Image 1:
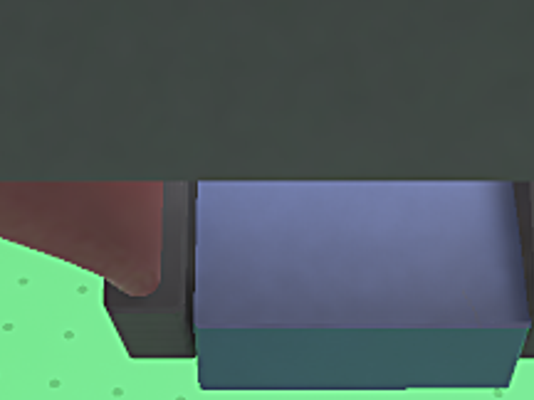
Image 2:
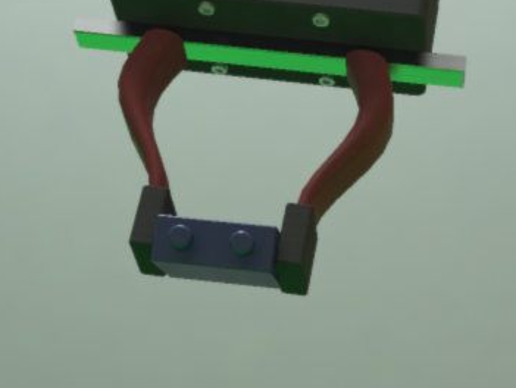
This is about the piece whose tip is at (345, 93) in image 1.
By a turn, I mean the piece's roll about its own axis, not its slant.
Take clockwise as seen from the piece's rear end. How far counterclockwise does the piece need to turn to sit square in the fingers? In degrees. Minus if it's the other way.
2
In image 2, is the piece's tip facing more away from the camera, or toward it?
toward
